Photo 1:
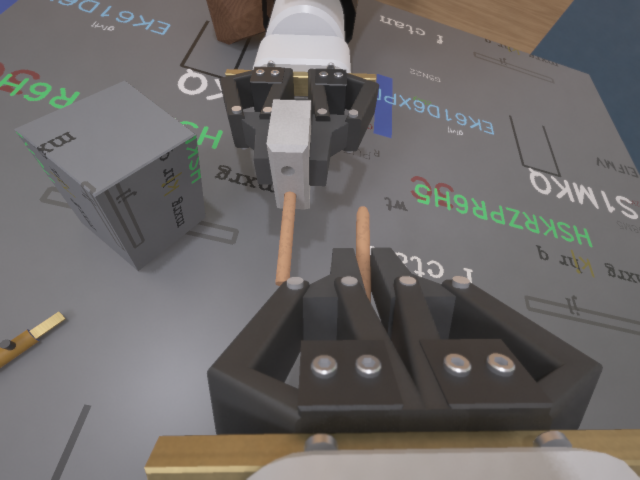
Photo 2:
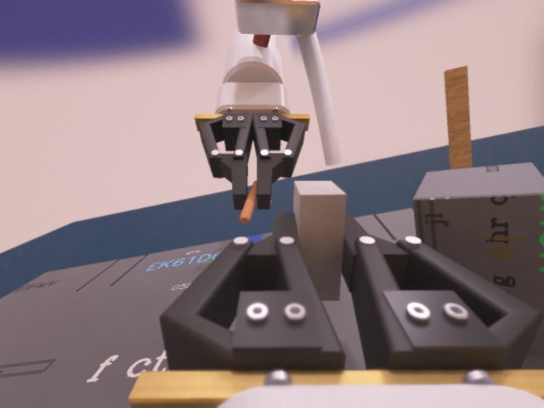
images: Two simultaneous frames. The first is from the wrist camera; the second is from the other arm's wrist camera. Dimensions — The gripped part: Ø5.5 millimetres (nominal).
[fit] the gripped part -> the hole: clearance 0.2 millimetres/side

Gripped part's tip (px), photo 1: x=362, y=209
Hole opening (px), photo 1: x=287, y=171
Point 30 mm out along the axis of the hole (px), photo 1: x=281, y=231
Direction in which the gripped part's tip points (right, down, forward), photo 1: [0.07, -0.81, 0.59]
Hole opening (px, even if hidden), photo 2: x=311, y=207
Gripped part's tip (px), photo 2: x=244, y=220
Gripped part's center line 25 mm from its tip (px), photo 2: x=250, y=203
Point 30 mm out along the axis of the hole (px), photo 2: x=304, y=193
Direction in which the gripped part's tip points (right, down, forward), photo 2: [-0.05, 0.35, -0.93]
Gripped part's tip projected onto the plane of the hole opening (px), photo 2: x=241, y=228
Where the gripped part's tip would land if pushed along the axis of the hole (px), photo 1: x=361, y=188
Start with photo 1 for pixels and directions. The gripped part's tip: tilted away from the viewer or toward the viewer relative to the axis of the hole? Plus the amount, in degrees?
Away, 6 degrees
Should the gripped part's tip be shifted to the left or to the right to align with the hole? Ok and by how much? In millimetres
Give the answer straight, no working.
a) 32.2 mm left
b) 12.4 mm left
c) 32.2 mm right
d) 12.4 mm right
a
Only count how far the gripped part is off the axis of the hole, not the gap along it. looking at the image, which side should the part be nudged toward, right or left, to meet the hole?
left
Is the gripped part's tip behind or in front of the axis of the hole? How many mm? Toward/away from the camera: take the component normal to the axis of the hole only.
Behind, 10.5 mm
